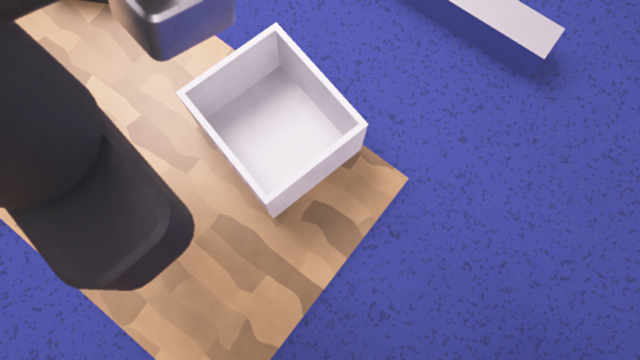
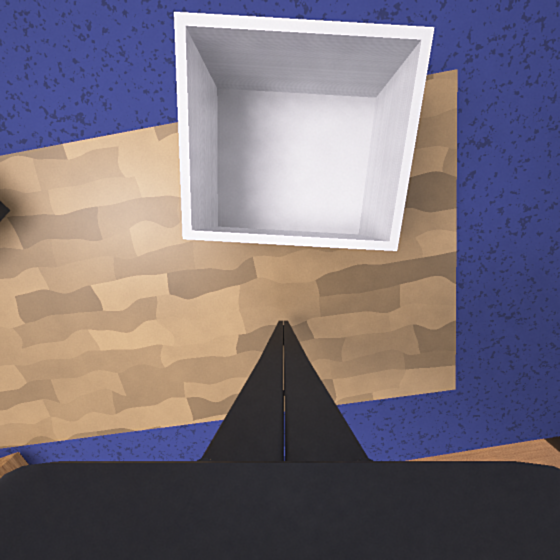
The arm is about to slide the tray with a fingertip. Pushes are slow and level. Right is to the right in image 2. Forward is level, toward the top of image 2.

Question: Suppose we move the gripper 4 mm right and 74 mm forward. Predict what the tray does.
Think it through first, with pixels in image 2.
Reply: The push goes from (283, 323) to (290, 207).
In image 2, it goes mostly up.
The center of mass is at (293, 159). Projected to the push's height, it's at (292, 163).
The push's line passes through the center of mass.
Pushing up, through the center of mass, slides it with almost no turn.
Answer: It slides along with almost no turn.

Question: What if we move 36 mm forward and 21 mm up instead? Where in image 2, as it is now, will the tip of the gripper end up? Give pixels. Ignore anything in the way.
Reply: (283, 278)

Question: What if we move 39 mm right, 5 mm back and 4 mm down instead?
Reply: (340, 328)
